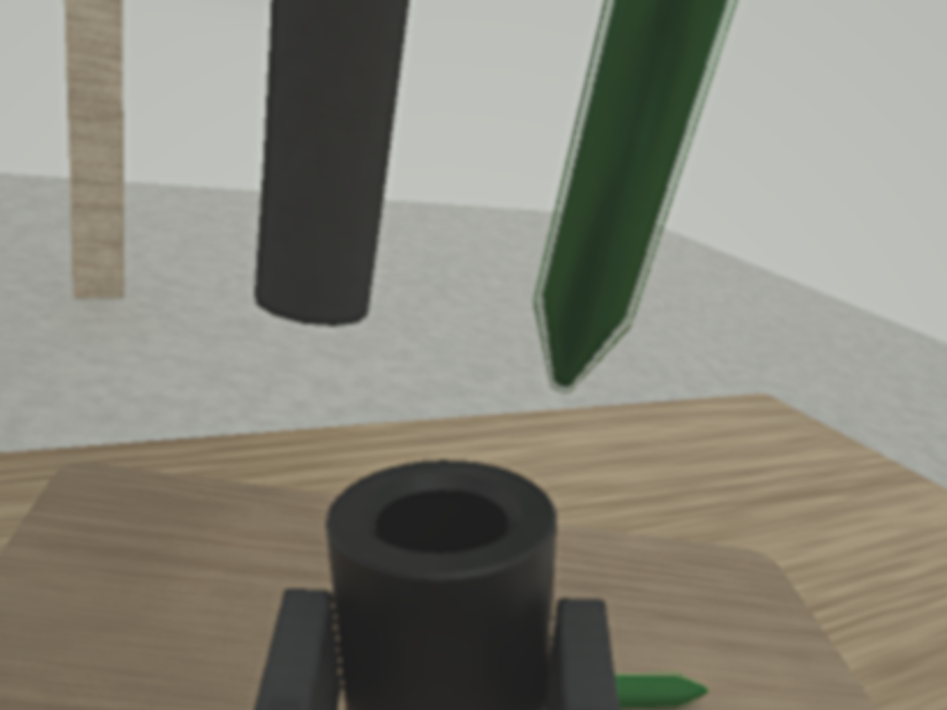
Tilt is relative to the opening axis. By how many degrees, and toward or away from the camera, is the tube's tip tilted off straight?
11 degrees, away from the camera.
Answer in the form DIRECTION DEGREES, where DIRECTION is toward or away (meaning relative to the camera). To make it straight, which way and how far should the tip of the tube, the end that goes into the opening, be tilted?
toward 11
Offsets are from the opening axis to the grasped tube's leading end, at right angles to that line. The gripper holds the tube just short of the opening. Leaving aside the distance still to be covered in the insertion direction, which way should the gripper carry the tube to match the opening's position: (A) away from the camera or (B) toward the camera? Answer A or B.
B
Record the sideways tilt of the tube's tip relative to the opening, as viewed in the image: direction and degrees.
Left, 10°
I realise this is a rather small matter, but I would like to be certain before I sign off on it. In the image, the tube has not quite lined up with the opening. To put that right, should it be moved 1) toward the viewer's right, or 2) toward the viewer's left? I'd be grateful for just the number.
2
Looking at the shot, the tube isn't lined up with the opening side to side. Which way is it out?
Right
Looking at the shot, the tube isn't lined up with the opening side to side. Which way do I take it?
Left
